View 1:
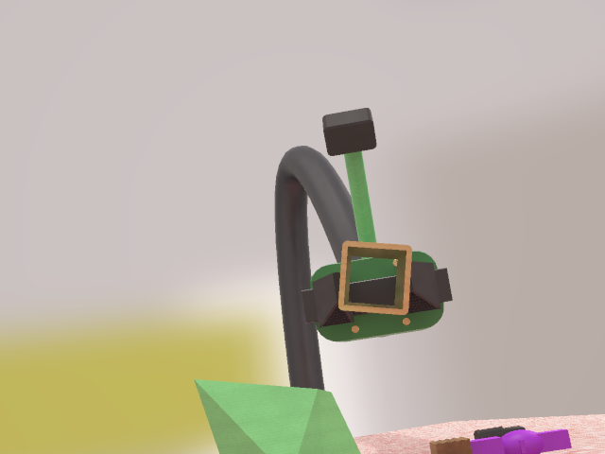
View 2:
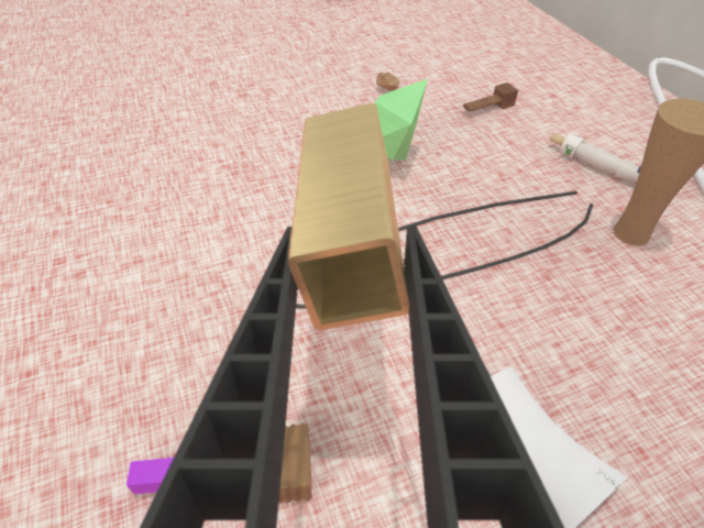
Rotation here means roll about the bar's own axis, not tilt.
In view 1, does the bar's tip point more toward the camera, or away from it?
toward

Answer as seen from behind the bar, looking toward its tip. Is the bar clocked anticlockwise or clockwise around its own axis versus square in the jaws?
anticlockwise
